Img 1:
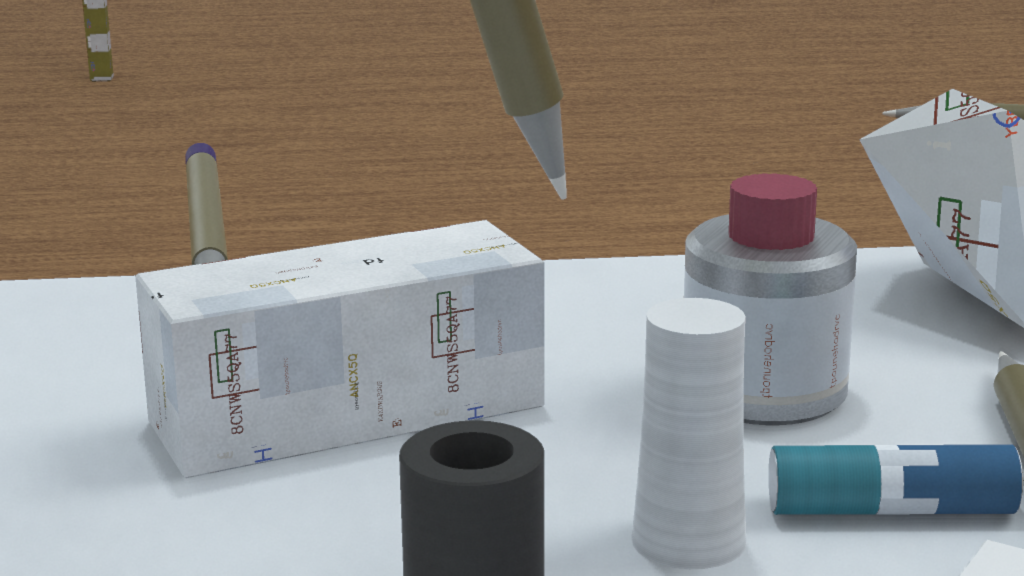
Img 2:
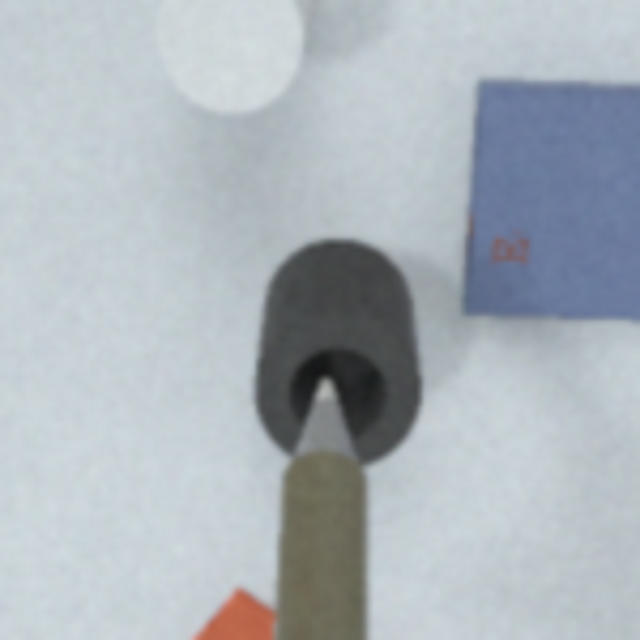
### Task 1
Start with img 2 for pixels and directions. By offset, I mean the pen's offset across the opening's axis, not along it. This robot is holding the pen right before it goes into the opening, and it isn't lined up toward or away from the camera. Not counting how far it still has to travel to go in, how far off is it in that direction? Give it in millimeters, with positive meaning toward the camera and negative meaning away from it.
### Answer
+18.6 mm

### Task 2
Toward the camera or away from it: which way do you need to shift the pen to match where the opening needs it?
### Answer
Away

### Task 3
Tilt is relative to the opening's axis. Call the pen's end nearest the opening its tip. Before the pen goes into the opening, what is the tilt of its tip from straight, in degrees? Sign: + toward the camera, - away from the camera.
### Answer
+17°

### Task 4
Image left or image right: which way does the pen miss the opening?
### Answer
Image left
